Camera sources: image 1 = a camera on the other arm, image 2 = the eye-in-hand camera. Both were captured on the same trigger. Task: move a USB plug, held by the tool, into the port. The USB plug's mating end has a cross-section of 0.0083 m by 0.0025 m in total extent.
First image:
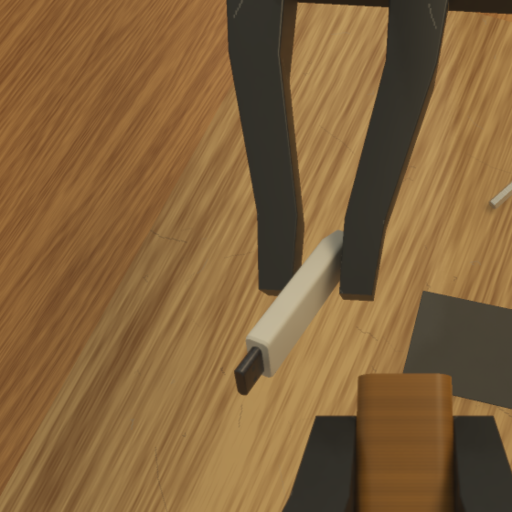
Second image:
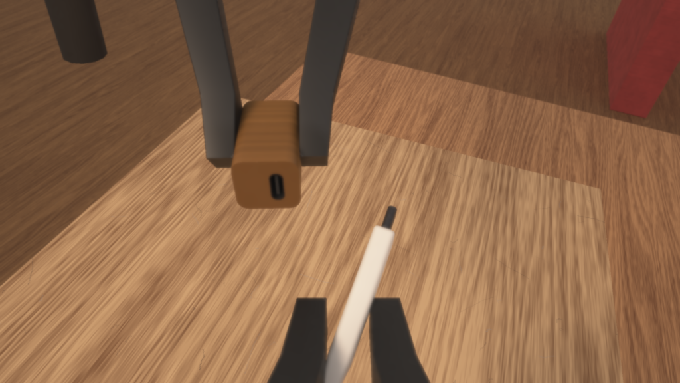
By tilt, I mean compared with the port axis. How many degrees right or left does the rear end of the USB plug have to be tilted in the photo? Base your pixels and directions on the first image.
25° left.
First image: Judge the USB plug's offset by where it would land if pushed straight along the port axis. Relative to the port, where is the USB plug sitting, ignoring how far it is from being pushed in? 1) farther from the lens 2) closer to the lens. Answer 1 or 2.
1
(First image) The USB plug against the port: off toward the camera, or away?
away
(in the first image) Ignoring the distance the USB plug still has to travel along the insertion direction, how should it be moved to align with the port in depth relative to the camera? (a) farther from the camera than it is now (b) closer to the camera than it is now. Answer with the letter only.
b
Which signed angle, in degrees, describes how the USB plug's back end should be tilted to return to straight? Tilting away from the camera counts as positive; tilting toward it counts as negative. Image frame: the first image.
-22°
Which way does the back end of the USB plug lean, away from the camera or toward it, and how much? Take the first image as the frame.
Away from the camera, 22 degrees.
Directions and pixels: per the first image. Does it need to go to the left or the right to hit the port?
right
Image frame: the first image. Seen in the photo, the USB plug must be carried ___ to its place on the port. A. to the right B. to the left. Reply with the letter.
A
